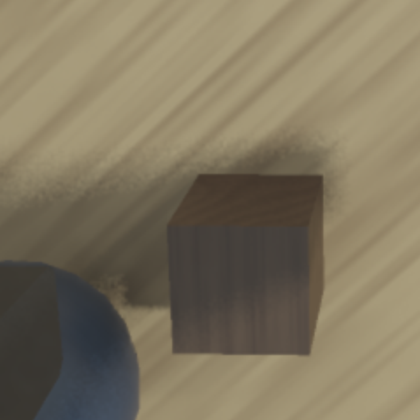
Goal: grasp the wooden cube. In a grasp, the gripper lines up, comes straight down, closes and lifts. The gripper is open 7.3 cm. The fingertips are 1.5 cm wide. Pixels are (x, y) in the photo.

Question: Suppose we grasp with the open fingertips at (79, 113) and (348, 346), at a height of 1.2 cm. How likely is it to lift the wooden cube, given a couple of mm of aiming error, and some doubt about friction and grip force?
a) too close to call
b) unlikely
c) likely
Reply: c
